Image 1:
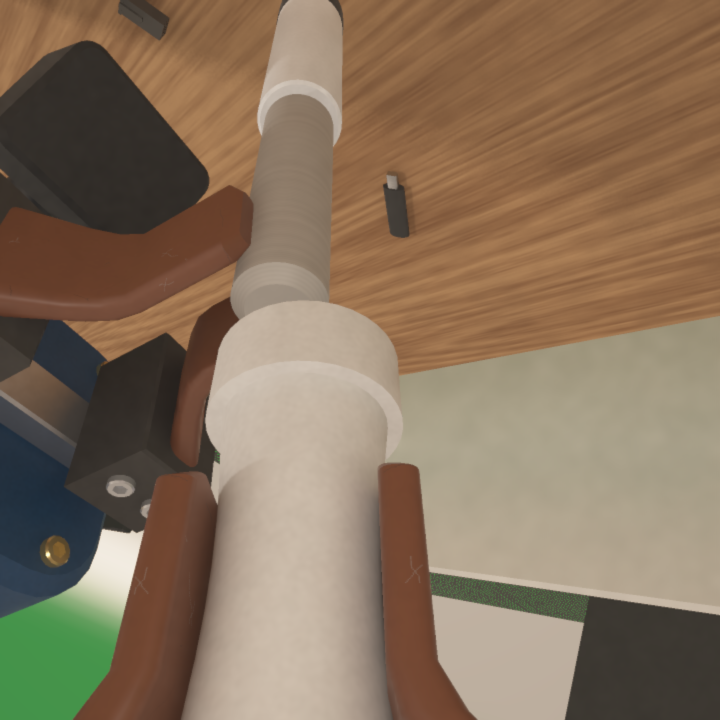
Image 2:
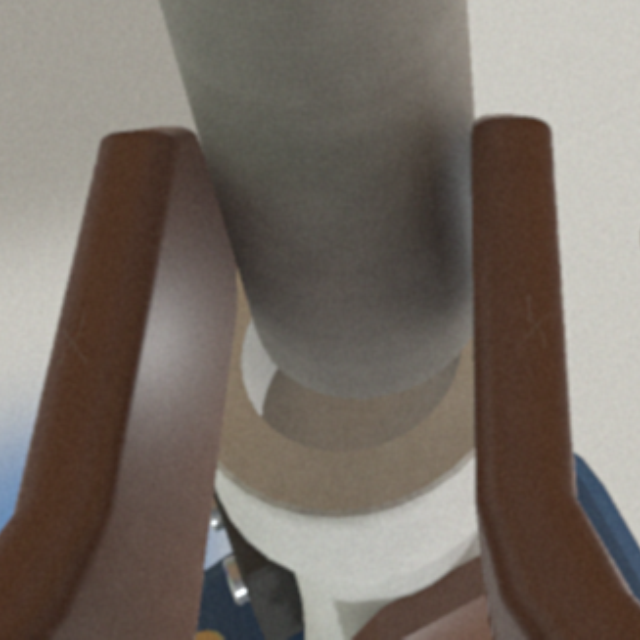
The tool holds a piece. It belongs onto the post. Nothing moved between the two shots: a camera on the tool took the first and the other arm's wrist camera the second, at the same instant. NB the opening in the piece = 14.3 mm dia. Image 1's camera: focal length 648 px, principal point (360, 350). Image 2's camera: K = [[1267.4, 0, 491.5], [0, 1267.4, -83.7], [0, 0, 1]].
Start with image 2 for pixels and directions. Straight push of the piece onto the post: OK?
No. Shift the piece 1.6 mm to the right and 4.0 mm toward the viewer. Then slide it straight on.

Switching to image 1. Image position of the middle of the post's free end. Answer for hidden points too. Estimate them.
(278, 311)

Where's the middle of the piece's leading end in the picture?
(308, 367)

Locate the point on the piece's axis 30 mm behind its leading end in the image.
(295, 609)

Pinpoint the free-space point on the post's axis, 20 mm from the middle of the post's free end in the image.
(265, 430)

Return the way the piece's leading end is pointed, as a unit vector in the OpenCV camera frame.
[-0.02, -0.70, 0.71]

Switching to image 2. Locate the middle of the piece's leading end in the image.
(352, 344)

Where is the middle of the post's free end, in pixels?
(372, 307)

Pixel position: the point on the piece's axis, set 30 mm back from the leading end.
(392, 541)

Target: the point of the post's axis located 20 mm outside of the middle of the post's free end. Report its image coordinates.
(401, 468)

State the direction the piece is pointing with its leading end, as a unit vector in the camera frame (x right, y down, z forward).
[-0.03, -0.75, -0.66]

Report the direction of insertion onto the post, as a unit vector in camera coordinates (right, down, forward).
[-0.03, -0.75, -0.66]

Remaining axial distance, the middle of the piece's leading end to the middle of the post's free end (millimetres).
9.9 mm

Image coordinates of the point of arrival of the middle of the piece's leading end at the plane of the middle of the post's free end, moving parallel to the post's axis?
(334, 256)

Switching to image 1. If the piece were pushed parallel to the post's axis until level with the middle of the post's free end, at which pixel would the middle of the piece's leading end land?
(311, 313)
